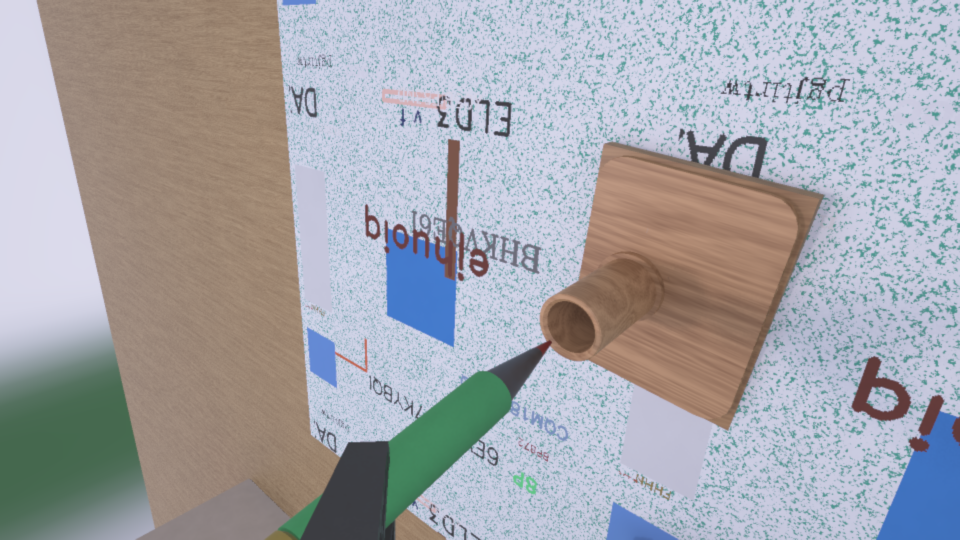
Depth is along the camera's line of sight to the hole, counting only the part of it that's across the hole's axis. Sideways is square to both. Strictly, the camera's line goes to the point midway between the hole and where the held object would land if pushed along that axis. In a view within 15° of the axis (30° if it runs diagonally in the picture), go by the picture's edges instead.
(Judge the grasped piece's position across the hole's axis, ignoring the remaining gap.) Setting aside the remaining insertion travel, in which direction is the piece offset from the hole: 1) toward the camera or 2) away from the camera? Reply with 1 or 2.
2

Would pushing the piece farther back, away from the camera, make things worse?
Yes

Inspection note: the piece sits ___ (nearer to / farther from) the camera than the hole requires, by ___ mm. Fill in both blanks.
Farther from, 1.0 mm

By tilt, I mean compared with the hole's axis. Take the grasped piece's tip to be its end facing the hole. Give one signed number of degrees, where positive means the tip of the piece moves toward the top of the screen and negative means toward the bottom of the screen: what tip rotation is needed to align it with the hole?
-3.9

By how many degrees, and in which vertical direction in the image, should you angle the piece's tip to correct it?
3.9° down

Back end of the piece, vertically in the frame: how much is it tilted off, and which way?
3.9°, down

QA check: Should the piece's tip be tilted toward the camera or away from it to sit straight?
The tip should be tilted 1.6° toward the camera.
